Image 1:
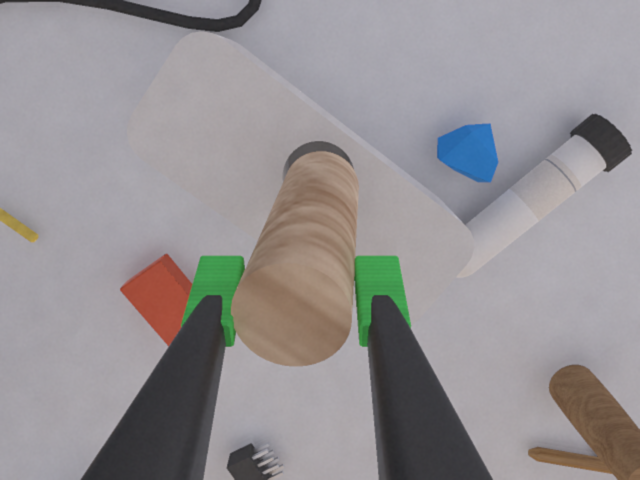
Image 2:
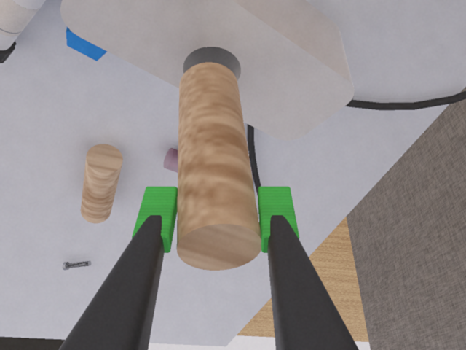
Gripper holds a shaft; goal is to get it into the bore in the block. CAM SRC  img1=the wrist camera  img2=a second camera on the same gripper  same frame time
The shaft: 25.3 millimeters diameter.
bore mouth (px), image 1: [318, 177]
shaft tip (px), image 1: [321, 187]
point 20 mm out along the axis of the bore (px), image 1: [318, 188]
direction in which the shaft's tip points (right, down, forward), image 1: [0.08, -0.42, 0.90]
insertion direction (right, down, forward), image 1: [0.00, -0.29, 0.96]
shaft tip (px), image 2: [208, 88]
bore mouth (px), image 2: [212, 70]
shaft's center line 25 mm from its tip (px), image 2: [211, 126]
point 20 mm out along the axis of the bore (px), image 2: [210, 102]
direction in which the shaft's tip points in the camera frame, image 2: [-0.08, -0.74, 0.67]
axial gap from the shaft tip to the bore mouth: 12.6 mm
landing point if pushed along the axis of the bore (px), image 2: [209, 68]
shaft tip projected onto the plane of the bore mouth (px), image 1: [321, 180]

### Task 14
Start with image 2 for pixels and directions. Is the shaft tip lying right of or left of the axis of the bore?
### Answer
left

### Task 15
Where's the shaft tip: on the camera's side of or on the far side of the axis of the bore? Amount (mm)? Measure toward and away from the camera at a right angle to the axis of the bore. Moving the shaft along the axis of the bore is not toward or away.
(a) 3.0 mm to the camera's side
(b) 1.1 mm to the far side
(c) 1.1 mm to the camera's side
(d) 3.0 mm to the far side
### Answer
c

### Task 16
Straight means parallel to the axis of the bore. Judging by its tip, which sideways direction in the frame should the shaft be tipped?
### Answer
Right

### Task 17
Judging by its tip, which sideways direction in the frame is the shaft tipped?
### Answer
Left

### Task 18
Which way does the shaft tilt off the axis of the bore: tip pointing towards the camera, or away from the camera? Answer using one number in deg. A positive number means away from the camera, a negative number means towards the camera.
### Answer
8
